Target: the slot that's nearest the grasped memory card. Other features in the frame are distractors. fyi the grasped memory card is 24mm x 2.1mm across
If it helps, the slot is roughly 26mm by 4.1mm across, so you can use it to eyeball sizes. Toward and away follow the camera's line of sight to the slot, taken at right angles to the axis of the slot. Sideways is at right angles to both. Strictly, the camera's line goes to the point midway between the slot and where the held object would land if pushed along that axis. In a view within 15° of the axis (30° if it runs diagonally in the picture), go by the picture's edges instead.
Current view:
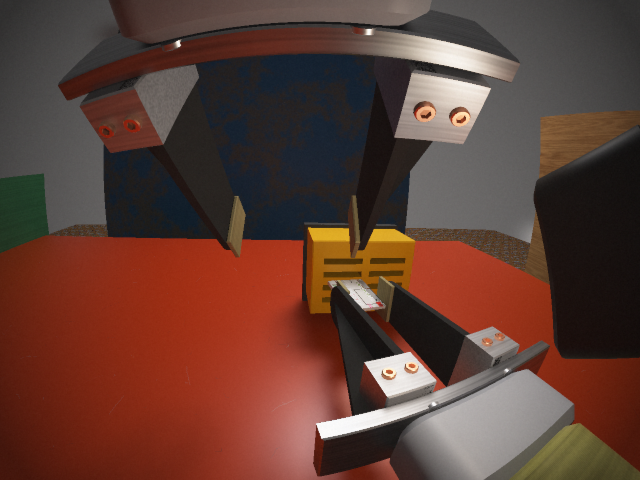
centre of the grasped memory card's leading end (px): x=344, y=281
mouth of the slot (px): x=342, y=274
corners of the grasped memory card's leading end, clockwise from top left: x=327, y=280, x=361, y=278, x=360, y=281, x=327, y=283
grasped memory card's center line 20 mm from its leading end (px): x=358, y=297
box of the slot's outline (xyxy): [323, 271, 361, 277]
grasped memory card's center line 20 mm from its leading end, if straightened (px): x=351, y=294
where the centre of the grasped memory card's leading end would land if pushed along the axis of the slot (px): x=342, y=277
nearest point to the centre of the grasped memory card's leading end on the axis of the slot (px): x=344, y=278

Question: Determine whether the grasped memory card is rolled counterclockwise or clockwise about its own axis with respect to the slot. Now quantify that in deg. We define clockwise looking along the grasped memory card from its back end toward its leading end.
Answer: 4 degrees clockwise

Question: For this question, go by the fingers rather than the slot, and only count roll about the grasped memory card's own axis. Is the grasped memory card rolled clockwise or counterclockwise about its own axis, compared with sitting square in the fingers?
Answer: clockwise

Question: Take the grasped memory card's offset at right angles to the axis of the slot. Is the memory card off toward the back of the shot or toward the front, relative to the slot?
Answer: Toward the back

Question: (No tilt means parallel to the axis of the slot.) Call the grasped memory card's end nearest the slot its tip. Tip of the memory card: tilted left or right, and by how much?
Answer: Left by 7°

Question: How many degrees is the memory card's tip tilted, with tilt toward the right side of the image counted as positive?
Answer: -7°

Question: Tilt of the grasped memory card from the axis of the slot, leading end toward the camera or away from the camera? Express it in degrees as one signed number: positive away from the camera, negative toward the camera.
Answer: -13

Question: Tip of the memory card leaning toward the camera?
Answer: Yes

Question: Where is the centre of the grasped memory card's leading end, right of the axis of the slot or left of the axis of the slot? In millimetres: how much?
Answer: 1 mm left
